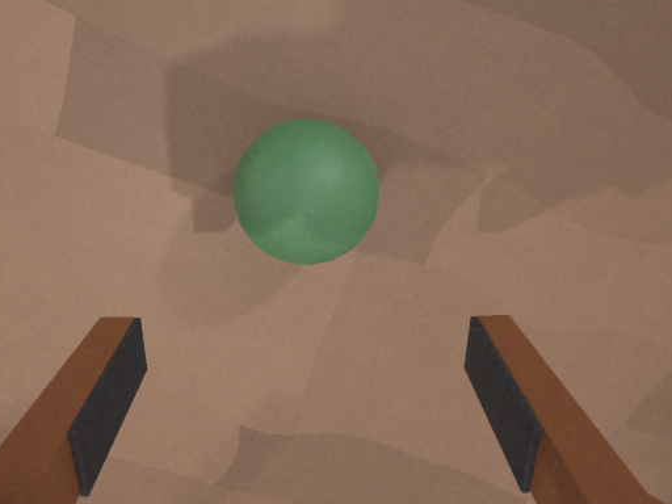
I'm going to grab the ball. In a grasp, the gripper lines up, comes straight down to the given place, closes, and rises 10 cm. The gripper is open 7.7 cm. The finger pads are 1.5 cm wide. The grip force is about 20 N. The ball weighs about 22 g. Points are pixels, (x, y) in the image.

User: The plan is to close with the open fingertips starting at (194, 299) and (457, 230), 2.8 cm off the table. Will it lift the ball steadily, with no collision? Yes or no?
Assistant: No
